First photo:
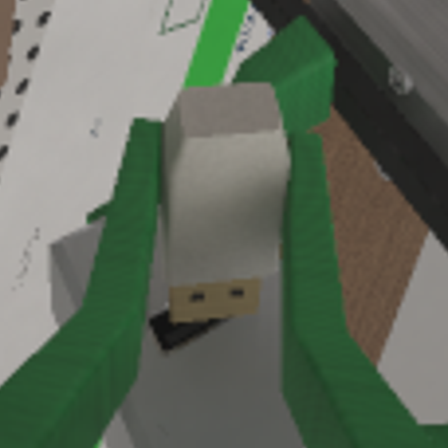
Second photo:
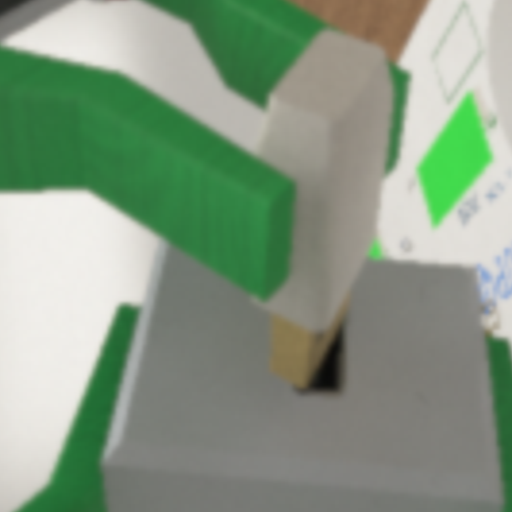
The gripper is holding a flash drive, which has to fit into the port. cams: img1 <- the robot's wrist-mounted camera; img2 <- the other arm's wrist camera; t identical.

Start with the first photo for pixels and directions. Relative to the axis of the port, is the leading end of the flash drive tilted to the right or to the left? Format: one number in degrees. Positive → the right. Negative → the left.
0

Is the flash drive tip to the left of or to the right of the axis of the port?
right

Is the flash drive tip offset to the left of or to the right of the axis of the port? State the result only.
right

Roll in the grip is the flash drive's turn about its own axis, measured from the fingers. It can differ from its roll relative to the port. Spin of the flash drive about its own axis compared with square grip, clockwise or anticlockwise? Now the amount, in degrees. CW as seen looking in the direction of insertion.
11° anticlockwise

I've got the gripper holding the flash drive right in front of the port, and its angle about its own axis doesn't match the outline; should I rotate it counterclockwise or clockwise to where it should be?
Rotate it 23° counterclockwise.

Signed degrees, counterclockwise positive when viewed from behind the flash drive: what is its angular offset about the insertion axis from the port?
-23

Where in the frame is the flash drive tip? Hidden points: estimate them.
(212, 302)

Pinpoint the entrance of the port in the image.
(195, 313)

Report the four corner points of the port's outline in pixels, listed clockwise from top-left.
(147, 320), (224, 276), (242, 307), (163, 354)

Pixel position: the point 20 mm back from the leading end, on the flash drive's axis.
(220, 211)

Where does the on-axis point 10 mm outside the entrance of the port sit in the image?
(198, 270)

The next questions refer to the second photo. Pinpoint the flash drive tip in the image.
(310, 338)

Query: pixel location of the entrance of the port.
(321, 341)

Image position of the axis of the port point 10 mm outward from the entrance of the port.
(325, 285)

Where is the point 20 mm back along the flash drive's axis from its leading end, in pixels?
(319, 216)

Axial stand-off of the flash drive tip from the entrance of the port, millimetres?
3 mm

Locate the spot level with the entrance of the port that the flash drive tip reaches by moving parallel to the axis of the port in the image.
(309, 354)

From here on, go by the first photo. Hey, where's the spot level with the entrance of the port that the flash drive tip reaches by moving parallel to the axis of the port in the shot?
(211, 315)

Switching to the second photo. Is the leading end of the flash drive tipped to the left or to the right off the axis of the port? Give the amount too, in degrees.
0°

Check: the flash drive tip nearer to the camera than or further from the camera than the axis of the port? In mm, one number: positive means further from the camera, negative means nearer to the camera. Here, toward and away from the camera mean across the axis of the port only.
-2

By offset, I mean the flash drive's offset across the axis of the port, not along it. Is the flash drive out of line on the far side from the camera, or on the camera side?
On the camera side, 2 mm.

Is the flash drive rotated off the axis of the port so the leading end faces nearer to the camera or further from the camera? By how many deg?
0°
